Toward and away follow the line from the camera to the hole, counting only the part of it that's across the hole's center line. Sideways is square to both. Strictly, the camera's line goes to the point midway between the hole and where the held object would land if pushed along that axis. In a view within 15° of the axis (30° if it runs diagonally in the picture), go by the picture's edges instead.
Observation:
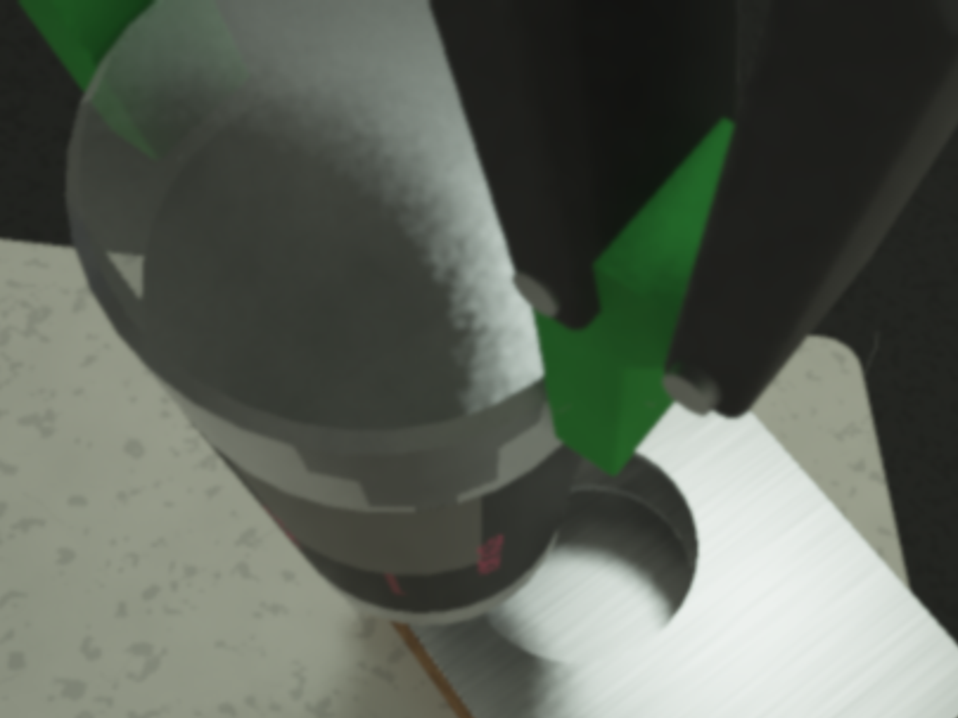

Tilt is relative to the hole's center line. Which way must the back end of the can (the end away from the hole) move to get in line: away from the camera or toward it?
Away from the camera
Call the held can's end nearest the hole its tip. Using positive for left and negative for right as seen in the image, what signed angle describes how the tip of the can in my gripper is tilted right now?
6°
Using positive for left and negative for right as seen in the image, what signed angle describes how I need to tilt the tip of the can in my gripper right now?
-6°
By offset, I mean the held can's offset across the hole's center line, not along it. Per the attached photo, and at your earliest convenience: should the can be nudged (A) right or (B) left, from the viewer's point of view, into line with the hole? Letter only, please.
A
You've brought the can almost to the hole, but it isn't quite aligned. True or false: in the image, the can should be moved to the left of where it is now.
False
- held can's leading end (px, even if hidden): (430, 494)
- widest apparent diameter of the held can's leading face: 253 px
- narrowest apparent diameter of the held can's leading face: 239 px
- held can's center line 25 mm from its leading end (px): (424, 464)
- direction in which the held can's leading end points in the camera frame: [-0.15, 0.19, 0.97]
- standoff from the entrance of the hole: 39.1 mm
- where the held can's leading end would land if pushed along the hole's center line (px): (458, 548)
